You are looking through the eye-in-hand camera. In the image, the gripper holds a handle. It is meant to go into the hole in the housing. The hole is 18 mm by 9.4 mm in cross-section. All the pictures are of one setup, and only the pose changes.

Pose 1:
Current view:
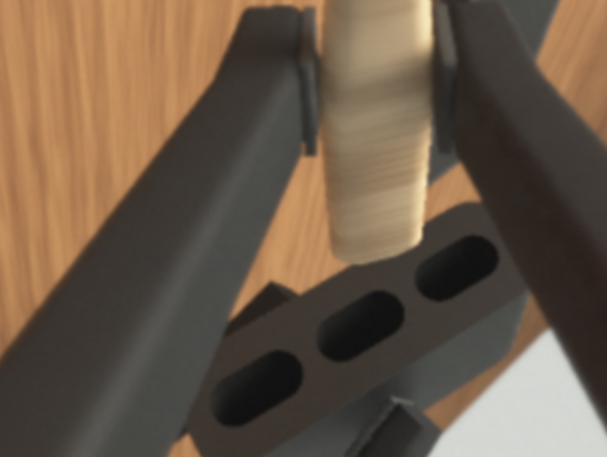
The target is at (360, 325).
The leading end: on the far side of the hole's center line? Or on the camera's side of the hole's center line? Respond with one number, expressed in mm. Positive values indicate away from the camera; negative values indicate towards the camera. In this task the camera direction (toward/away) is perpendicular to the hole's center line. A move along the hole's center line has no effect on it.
1.6
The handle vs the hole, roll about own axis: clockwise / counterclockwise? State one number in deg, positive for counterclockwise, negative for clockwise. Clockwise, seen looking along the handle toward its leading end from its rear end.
-17
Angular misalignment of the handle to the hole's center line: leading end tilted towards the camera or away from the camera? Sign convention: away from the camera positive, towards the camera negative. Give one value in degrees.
0
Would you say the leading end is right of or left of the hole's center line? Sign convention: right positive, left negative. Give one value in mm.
2.7

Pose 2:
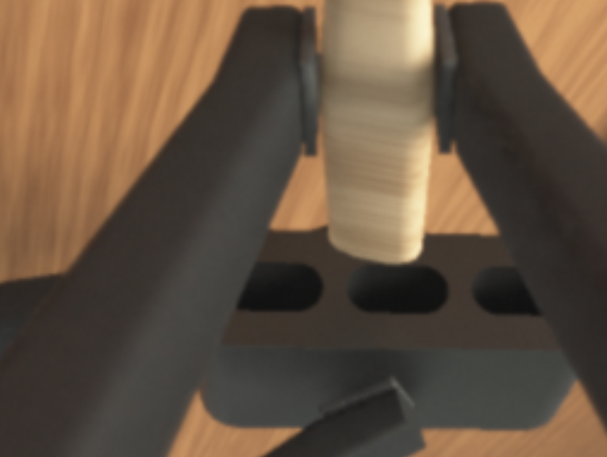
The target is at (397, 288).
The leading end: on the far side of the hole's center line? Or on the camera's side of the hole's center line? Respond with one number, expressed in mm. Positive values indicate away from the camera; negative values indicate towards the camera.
-1.1
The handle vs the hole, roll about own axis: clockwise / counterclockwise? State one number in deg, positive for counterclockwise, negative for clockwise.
-14
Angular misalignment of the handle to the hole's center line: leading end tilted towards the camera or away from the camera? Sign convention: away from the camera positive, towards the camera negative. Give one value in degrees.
5
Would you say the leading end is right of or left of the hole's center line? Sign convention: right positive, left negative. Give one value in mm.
-5.1

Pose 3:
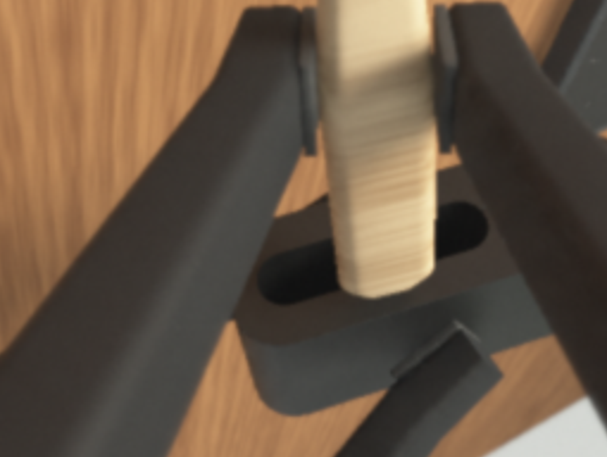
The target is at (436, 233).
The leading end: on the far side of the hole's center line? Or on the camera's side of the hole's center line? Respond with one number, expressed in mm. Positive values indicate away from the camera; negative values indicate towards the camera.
-11.5
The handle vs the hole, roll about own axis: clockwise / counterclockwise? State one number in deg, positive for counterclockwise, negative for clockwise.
-3
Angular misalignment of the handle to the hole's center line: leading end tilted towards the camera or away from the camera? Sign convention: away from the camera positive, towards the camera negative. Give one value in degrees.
-8
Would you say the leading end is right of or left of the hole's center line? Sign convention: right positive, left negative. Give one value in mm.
-7.3

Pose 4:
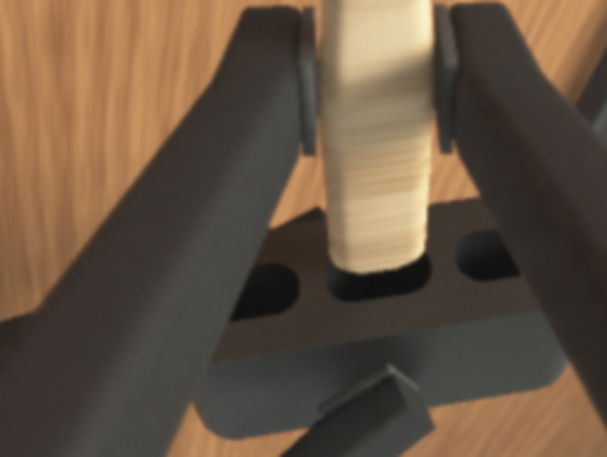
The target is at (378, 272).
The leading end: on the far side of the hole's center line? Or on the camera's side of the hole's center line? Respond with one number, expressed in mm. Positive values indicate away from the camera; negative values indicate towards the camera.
-0.1
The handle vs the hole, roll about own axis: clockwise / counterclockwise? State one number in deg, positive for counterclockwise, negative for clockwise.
0
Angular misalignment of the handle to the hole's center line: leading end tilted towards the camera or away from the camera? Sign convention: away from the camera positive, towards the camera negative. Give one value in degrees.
0
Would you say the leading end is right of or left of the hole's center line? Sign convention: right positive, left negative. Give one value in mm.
-0.1
